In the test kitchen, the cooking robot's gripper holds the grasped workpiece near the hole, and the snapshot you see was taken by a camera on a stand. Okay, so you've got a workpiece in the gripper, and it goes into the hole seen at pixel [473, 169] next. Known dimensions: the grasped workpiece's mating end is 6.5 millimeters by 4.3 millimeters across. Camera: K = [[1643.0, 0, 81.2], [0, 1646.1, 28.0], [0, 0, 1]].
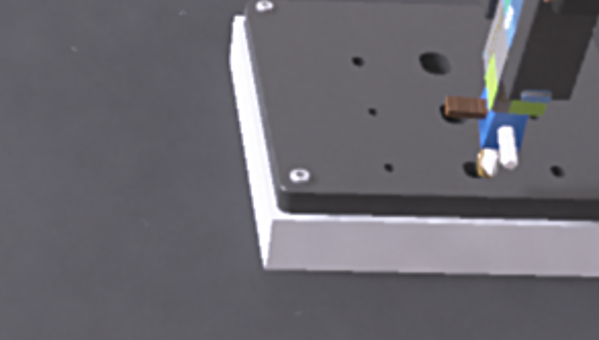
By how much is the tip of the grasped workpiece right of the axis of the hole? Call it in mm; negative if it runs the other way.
2.9
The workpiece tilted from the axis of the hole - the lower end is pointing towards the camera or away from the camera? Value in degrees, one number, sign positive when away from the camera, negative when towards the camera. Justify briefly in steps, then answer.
Lower end at x=485, y=168
20 mm back along its center line: x=502, y=116
If it were straight, that would be at x=499, y=101
The difference has a component of 11.7 px towards the camera
At about 2.18 px/mm, that's 11.7 / 2.18 = 5.4 mm
Its rear end leans asin(5.4 / 20) = 16° that way, so its lower end points away from the camera
So: 16
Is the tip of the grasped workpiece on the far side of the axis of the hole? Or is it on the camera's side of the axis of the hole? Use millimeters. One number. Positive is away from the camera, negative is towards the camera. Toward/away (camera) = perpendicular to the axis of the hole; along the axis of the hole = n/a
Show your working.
Lower end at x=485, y=168, hole at x=473, y=169
Gap along the axis ≈ 7.1 mm
Pushed straight in, it lands at x=481, y=191
Its miss has a component of 19.5 px towards the camera
Scale that way ≈ 2.22 px/mm
Offset = 19.5 / 2.22 = 8.8 mm
So: -8.8
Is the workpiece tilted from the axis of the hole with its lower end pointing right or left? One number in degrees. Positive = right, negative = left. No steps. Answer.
-4
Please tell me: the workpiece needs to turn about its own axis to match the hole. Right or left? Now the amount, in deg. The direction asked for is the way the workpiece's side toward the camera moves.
Can't tell exactly from this view: somewhere between 2° left and 32° right. I'd look again from closer, or from another side.
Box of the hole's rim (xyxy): [463, 161, 484, 177]
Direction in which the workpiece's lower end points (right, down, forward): [-0.02, 0.68, 0.73]
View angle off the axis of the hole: 56°
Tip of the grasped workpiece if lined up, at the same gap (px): x=478, y=147
